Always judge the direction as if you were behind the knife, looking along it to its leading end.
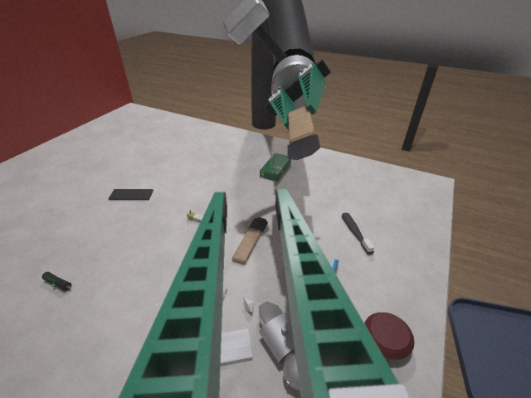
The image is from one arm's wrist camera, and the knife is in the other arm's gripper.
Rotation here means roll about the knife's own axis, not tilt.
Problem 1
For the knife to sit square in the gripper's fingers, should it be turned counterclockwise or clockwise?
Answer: Clockwise
